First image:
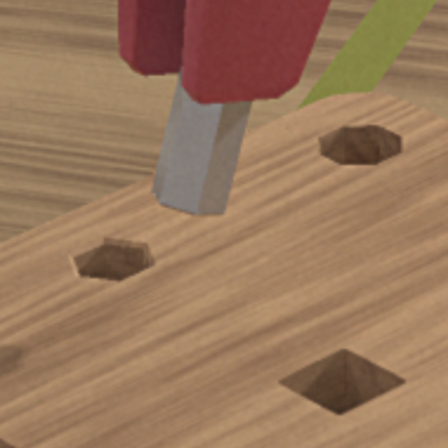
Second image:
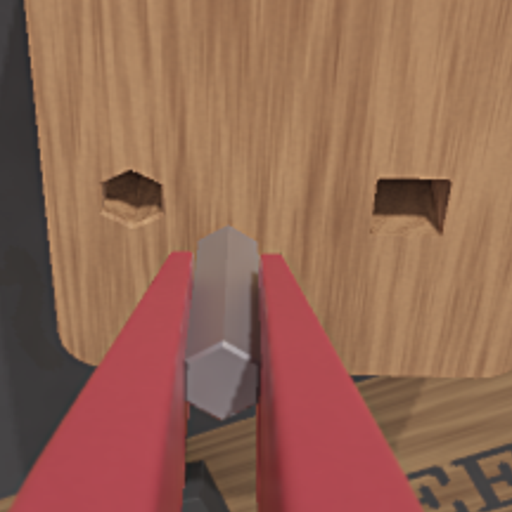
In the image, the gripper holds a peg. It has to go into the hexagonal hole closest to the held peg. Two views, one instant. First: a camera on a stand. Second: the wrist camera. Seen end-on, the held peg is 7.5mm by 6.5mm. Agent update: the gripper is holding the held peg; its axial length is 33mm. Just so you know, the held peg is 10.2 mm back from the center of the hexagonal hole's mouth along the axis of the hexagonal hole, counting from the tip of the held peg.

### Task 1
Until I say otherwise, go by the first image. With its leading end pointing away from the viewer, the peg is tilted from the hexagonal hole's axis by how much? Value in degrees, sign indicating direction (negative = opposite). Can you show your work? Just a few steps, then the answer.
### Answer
If it were straight, the peg would be seen about 62° from end-on
It's seen about 76° from end-on
Its back end leans 76 - 62 = 14° away from the viewer, so its leading end points toward the viewer
Answer: -14
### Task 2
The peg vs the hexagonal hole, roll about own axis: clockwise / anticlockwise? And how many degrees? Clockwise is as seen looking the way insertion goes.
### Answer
0°
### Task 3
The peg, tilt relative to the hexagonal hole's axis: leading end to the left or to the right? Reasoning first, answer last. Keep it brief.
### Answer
Leading end at (187, 205)
10 mm back along its center line: (211, 105)
If it were straight, that would be at (182, 111)
The difference has a component of 29.7 px to the right
At about 10.67 px/mm, that's 29.7 / 10.67 = 2.8 mm
Its back end leans asin(2.8 / 10) = 16° that way, so its leading end points to the left
Answer: left
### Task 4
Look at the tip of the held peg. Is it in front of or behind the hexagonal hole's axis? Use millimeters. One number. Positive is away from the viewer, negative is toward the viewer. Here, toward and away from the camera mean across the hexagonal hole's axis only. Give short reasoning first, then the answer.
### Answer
The first image: leading end at (187, 205), hexagonal hole at (111, 259)
The second image: leading end at (227, 255), hexagonal hole at (131, 199)
Let g be the gap along the axis, d the offset away from the first image's camera, and s the offset to the right in the first image
s ≈ 7.5 mm
In the first image it looks 4.6 mm out along the axis: 0.87 g + 0.49 d = 4.6
In the second image it looks 11.4 mm across the axis (right is positive): -0.86 d + 0.52 s = 11.4
Solving: g = 10.2 mm, d = -8.7 mm
Answer: -8.7
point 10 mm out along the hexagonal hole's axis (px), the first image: (106, 168)
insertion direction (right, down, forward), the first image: [0.05, 0.83, 0.56]
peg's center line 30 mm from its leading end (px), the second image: (222, 369)
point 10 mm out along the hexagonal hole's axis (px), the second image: (124, 253)
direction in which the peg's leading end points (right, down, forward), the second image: [0.00, -0.32, 0.95]
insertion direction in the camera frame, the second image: [0.01, -0.64, 0.77]
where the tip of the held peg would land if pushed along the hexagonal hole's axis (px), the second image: (229, 200)
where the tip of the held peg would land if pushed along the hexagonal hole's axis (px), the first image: (191, 299)
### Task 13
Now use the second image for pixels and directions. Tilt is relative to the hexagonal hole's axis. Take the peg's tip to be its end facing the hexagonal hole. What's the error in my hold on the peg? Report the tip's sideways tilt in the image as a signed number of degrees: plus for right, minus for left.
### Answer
2°
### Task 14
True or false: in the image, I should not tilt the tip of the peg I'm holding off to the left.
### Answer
False
